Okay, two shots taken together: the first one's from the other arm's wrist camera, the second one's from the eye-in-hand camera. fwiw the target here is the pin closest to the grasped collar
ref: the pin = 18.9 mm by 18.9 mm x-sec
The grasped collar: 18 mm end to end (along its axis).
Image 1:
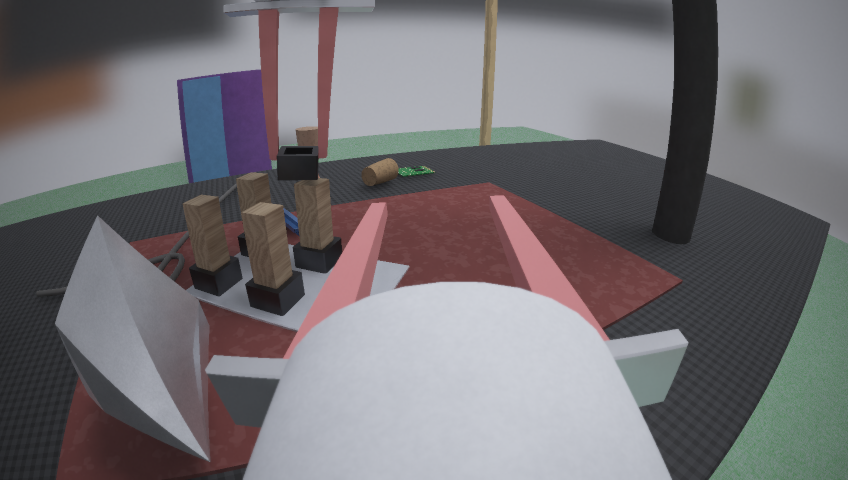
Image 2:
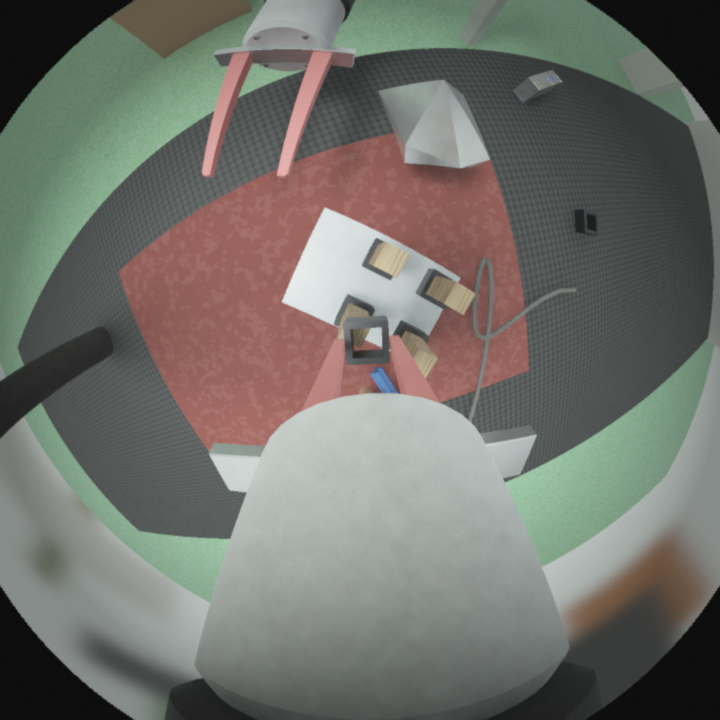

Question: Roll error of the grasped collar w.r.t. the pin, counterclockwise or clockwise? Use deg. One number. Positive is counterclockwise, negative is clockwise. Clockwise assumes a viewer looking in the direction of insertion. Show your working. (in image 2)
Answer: Across its leading end, its midline runs from (347, 337) to (387, 335)
Matched to the pin, that would run from (349, 327) to (385, 345)
So it's rolled about 30° counterclockwise
So: 30
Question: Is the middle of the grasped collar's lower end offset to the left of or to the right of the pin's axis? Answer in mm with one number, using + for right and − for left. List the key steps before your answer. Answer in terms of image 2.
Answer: Leading end at (367, 336), pin at (354, 332)
Gap along the axis ≈ 5.8 mm
Pushed straight on, it lands at (367, 333)
Its miss has a component of 12.6 px right
Scale that way ≈ 1.38 px/mm
Offset = 12.6 / 1.38 = 9.1 mm
So: 9.1
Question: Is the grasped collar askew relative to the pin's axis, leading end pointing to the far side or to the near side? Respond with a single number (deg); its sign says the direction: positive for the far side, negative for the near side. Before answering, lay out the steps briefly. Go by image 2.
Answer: Leading end at (367, 336)
10 mm back along its center line: (367, 340)
If it were straight, that would be at (368, 340)
The difference has a component of 0.6 px to the near side
At about 1.42 px/mm, that's 0.6 / 1.42 = 0.4 mm
Its tail end leans asin(0.4 / 10) = 2° that way, so its leading end points to the far side
So: 2
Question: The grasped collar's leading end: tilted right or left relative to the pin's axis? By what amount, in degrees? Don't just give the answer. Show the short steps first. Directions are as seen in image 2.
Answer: Leading end at (367, 336)
10 mm back along its center line: (367, 340)
If it were straight, that would be at (368, 340)
The difference has a component of 1.1 px left
At about 1.49 px/mm, that's 1.1 / 1.49 = 0.7 mm
Its tail end leans asin(0.7 / 10) = 4° that way, so its leading end points right
So: 4 degrees right
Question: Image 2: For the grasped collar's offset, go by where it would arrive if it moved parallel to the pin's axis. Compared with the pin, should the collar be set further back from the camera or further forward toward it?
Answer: Further forward
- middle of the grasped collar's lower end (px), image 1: (298, 174)
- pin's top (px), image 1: (311, 181)
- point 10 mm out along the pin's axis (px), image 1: (310, 168)
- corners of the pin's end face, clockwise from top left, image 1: (293, 184), (307, 177), (329, 178), (315, 186)
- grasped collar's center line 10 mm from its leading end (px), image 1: (298, 160)
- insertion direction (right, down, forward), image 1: [-0.02, 0.91, 0.41]
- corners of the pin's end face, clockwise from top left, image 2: (348, 315), (371, 326), (360, 348), (337, 338)
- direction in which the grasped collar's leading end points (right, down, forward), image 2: [0.05, -0.34, 0.94]
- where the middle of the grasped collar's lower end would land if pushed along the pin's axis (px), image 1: (299, 181)
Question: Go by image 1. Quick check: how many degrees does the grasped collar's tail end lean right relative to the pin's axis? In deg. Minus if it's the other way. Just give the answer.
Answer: 4
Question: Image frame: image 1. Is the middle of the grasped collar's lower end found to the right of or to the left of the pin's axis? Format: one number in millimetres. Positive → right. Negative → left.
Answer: -9.0
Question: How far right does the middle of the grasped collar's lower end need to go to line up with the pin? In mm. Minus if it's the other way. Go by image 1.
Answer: 9.0
